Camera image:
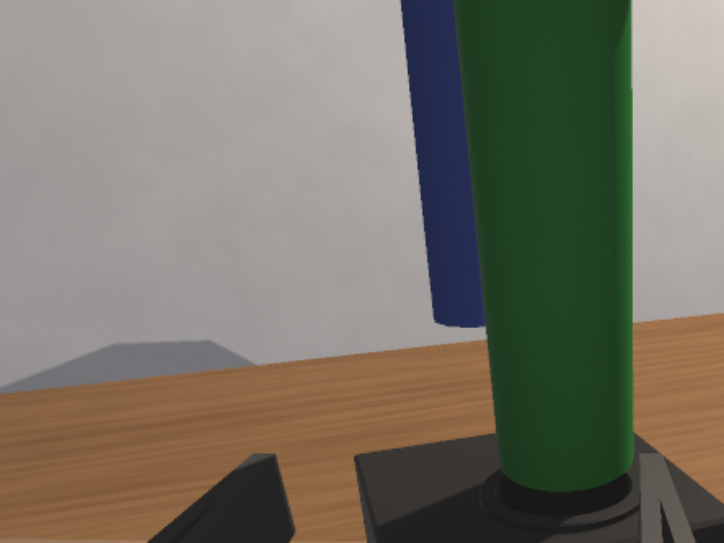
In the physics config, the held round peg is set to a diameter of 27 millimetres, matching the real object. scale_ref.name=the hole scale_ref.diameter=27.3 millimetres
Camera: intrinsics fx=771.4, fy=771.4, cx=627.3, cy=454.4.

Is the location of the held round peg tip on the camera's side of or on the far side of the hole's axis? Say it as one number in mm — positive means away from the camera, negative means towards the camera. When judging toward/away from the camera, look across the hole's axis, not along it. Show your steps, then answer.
Tip at [566, 456], hole at [564, 485]
Gap along the axis ≈ 4.3 mm
Pushed straight in, it lands at [567, 476]
Its miss has a component of 8.9 px away from the camera
Scale that way ≈ 2.05 px/mm
Offset = 8.9 / 2.05 = 4.3 mm
Answer: 4.3
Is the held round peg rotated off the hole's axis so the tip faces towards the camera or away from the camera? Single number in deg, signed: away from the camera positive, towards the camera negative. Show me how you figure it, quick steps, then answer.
If it were straight, the held round peg would be seen about 67° from end-on
It's seen about 61° from end-on
Its upper end leans 67 - 61 = 6° towards the camera, so its tip points away from the camera
Answer: 6
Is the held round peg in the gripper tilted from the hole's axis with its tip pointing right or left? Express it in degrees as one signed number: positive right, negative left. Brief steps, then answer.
Tip at [566, 456]
50 mm back along its center line: [553, 200]
If it were straight, that would be at [555, 195]
The difference has a component of 1.9 px left
At about 5.78 px/mm, that's 1.9 / 5.78 = 0.3 mm
Its upper end leans asin(0.3 / 50) = 0° that way
Answer: 0
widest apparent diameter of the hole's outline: 138 px
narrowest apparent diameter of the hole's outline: 57 px
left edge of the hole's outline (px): [494, 488]
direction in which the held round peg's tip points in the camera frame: [0.01, 0.88, 0.48]
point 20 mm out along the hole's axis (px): [559, 388]
